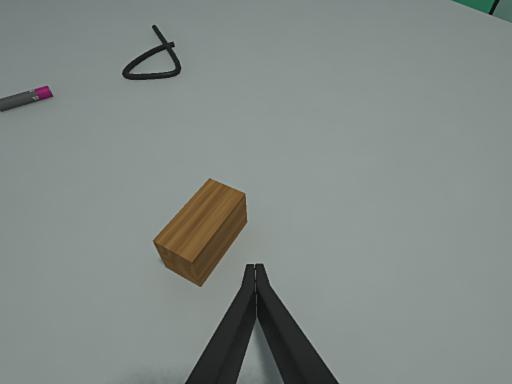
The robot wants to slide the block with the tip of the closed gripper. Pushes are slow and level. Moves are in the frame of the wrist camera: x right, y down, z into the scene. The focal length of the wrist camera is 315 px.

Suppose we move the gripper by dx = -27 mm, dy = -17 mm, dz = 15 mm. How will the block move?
It slides, and turns clockwise by about 15° (seen from above).

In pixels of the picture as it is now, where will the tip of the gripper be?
(206, 240)

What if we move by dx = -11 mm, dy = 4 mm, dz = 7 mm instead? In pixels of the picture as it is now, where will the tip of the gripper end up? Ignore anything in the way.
(234, 282)
